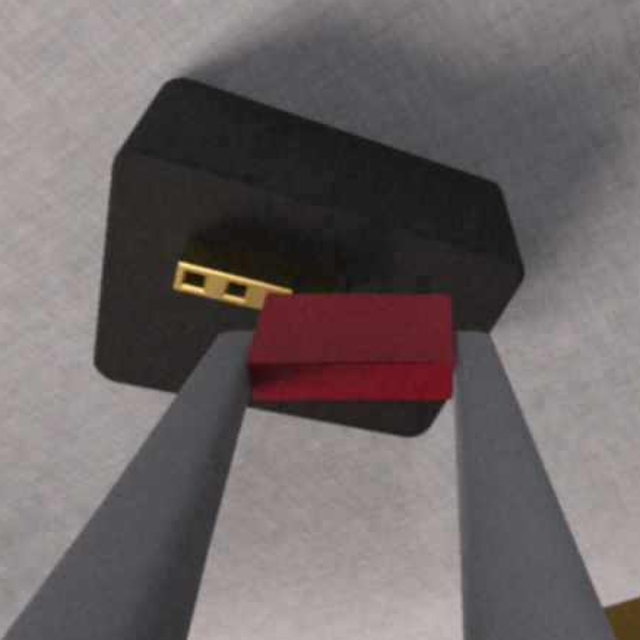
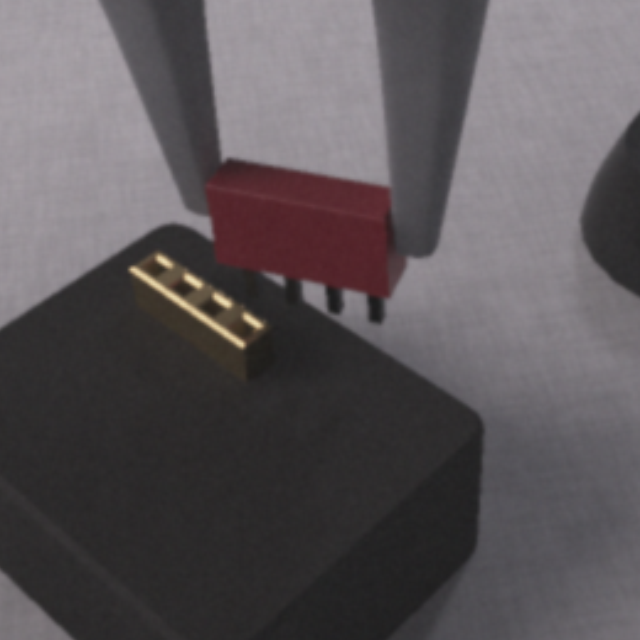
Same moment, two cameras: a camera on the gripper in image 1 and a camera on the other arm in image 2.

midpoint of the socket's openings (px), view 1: [256, 296]
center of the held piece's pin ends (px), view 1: [364, 280]
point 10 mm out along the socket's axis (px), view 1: [248, 331]
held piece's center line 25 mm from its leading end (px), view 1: [353, 373]
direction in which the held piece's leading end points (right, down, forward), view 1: [-0.02, -0.63, 0.77]
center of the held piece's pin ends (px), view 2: [315, 305]
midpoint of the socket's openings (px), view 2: [199, 295]
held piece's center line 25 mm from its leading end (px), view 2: [304, 196]
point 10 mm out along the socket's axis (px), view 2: [194, 255]
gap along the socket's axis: 0.9 mm
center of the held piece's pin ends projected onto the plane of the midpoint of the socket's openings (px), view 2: [315, 309]
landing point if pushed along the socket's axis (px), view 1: [364, 277]

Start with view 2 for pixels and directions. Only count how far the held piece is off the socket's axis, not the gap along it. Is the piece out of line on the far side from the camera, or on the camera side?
On the camera side, 6.3 mm.

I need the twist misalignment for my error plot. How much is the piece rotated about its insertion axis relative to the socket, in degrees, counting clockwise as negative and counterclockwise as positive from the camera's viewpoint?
22°

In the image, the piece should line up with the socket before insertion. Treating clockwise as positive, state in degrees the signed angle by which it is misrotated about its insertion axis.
-22°

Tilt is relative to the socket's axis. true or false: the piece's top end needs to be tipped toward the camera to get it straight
true

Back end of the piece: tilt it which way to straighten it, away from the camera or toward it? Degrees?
Toward the camera, 2°

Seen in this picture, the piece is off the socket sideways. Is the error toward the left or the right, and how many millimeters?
Toward the right, 21.0 mm

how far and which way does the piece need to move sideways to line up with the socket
21.0 mm left
